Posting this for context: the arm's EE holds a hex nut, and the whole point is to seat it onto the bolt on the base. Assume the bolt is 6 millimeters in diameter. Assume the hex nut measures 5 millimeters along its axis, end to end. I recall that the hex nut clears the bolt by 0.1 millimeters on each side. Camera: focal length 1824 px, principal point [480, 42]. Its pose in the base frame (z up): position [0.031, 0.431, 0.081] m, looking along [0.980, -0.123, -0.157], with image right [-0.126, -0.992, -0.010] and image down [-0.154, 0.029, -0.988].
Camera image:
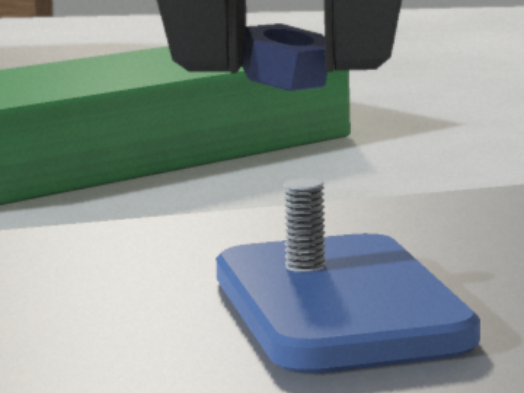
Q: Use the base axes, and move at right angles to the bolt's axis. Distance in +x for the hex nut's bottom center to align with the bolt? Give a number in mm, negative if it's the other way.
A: 37

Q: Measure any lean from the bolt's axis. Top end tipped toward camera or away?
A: toward

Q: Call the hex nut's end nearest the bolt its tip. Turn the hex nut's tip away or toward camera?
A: toward

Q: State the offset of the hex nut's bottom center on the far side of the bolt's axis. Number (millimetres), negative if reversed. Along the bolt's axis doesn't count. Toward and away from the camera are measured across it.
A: -37

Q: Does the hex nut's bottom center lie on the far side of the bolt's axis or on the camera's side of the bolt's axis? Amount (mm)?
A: 37 mm to the camera's side

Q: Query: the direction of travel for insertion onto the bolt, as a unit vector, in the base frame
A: [0.00, 0.00, -1.00]

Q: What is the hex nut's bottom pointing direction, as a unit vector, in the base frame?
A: [0.14, 0.19, -0.97]

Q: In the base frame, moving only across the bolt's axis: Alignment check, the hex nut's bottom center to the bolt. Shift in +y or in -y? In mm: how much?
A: 3 mm -y

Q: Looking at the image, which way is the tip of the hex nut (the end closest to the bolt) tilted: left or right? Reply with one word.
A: left

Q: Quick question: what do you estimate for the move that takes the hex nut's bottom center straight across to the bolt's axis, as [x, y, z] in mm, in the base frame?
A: [36.6, -3.2, 0.0]

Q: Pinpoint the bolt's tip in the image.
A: [303, 182]

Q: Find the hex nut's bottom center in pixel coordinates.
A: [282, 76]

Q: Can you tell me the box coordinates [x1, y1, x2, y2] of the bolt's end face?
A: [283, 178, 323, 187]

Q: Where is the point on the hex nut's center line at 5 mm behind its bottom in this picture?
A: [288, 38]

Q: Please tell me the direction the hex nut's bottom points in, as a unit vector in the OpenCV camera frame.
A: [-0.19, 0.94, 0.27]

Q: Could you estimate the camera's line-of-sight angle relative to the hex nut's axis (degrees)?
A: 72

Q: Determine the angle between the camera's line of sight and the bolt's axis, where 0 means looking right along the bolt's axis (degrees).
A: 77

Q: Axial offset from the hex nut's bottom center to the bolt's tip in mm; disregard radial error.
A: 22 mm

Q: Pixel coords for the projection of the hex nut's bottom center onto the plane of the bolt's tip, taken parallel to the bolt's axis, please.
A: [286, 251]
